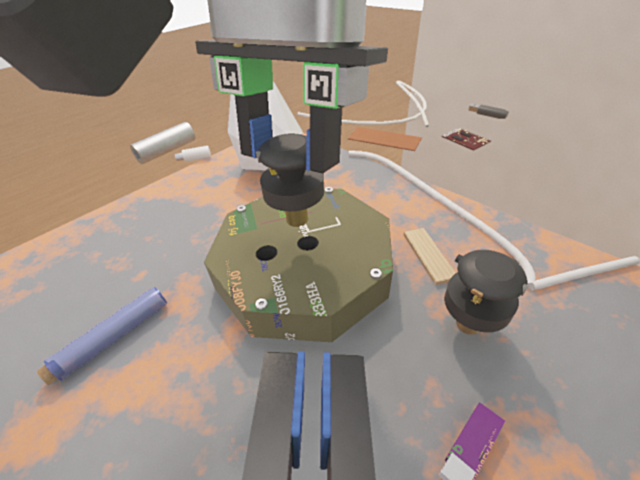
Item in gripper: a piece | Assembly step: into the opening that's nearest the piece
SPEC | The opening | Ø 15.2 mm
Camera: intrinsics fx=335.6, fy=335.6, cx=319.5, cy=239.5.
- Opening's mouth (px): [307, 243]
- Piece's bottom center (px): [297, 220]
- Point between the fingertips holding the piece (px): [289, 160]
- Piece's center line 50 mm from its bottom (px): [288, 149]
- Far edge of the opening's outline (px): [307, 235]
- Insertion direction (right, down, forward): [0.05, 0.73, 0.69]
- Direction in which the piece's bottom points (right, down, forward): [0.05, 0.72, 0.69]
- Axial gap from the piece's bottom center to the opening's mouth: 21 mm
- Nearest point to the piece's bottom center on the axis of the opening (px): [305, 219]
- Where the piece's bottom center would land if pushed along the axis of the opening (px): [300, 243]
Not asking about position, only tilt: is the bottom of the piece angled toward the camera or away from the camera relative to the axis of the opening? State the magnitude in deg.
0°
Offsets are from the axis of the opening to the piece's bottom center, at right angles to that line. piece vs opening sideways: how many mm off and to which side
5 mm, left
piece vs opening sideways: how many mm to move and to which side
5 mm, right
